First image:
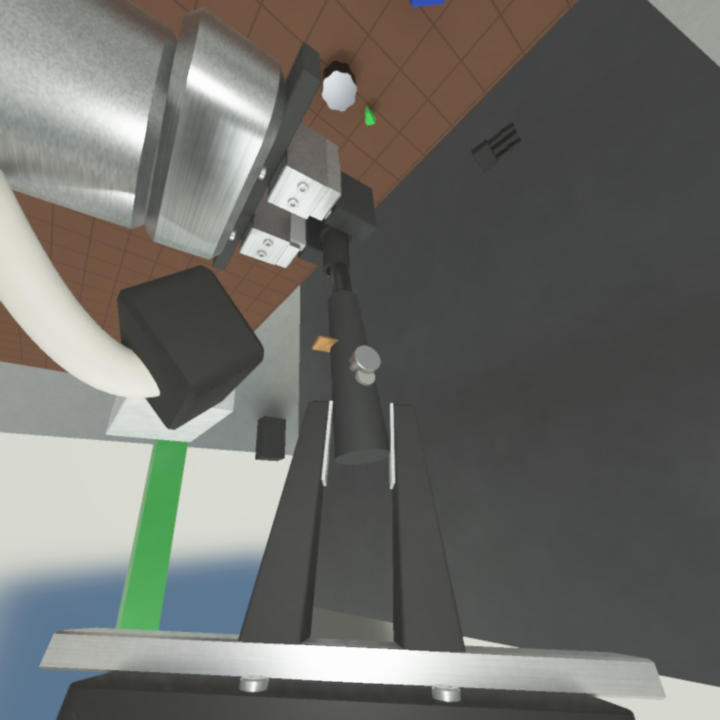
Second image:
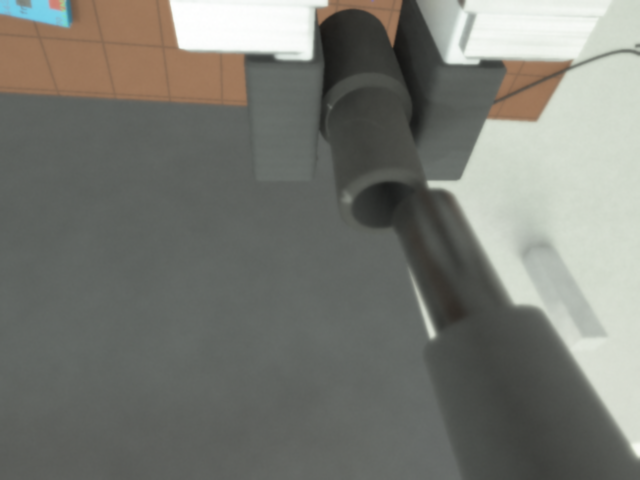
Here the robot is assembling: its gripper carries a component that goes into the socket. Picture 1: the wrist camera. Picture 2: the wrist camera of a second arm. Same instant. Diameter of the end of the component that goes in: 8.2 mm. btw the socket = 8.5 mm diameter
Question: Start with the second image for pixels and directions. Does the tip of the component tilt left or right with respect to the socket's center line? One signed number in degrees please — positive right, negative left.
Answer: -6.6

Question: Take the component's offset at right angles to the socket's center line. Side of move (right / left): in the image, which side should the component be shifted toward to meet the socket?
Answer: Left

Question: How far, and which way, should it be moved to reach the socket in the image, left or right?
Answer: 4.4 mm left

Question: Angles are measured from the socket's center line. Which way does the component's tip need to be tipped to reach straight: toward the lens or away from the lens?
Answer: Away from the lens, by 3.5°.

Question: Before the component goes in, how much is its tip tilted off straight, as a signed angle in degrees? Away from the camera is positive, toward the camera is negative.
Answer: -3.5°

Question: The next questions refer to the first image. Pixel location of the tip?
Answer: (339, 269)

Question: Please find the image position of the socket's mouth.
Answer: (336, 271)

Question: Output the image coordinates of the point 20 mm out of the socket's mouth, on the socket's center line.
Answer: (336, 311)

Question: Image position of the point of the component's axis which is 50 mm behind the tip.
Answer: (352, 374)

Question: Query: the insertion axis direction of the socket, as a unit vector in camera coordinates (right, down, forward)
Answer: [-0.04, -0.91, 0.41]

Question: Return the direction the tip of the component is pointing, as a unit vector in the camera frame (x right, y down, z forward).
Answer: [-0.12, -0.86, 0.49]

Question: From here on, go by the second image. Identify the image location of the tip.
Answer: (423, 211)

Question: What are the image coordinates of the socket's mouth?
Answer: (384, 206)

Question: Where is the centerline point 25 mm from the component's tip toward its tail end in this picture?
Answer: (521, 420)

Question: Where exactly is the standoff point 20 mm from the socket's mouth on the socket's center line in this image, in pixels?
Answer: (417, 353)

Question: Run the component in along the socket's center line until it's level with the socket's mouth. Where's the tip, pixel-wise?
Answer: (419, 198)

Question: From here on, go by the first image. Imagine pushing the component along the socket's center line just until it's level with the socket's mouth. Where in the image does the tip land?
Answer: (339, 265)

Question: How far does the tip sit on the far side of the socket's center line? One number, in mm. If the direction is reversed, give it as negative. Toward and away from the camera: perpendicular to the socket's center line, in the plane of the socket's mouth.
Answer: -4.2
